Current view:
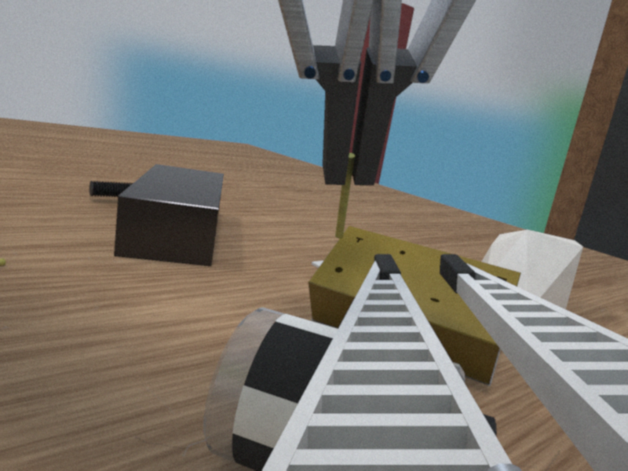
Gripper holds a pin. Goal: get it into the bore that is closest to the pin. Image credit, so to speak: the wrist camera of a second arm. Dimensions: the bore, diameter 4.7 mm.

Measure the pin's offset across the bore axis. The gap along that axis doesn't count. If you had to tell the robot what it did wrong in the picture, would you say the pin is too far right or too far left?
I'd say it's too far right.

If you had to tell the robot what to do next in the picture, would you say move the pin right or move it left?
I'd say move it left.

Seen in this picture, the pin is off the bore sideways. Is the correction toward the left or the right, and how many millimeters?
Toward the left, 1.1 mm

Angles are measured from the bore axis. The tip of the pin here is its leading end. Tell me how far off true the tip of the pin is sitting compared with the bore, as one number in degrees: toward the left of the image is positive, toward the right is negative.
8°

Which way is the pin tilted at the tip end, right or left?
Left
